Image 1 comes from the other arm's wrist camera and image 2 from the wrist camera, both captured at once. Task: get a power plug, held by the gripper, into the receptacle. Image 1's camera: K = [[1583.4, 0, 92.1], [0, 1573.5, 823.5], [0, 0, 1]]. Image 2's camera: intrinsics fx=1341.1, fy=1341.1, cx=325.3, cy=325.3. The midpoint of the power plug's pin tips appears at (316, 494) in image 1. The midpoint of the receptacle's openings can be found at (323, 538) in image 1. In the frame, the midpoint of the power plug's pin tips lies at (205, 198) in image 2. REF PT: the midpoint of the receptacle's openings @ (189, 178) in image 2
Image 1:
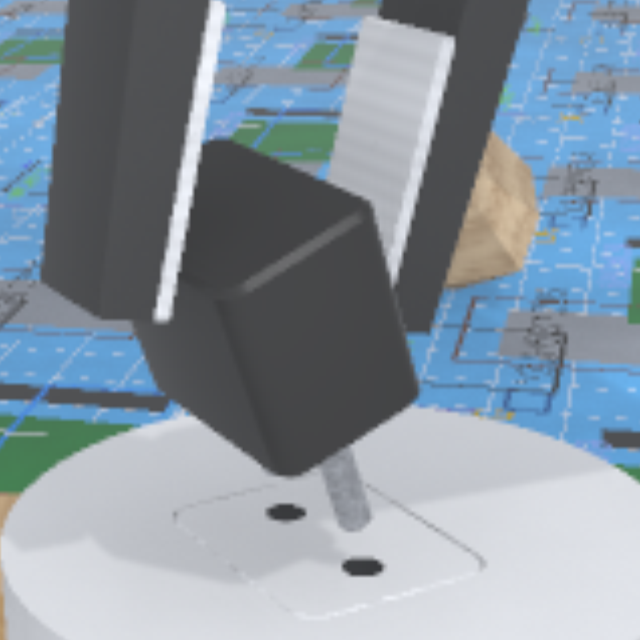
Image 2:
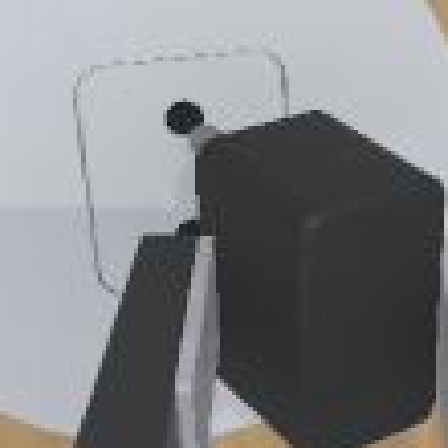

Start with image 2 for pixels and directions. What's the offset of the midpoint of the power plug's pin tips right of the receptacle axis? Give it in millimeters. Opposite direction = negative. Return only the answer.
1
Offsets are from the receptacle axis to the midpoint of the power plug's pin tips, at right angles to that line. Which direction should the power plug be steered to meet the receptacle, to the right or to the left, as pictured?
It should be steered to the left.
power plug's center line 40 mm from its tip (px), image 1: (227, 224)
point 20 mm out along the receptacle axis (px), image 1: (330, 397)
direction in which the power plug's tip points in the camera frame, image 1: [0.36, 0.64, 0.68]
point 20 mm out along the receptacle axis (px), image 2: (209, 243)
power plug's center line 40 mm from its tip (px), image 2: (366, 321)
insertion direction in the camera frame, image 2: [-0.22, -0.53, 0.82]
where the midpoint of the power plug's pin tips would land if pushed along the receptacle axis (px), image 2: (198, 177)
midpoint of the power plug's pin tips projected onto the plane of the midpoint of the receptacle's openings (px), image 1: (314, 541)
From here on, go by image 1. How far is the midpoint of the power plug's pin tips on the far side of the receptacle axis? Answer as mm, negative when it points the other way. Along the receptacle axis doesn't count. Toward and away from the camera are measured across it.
-1
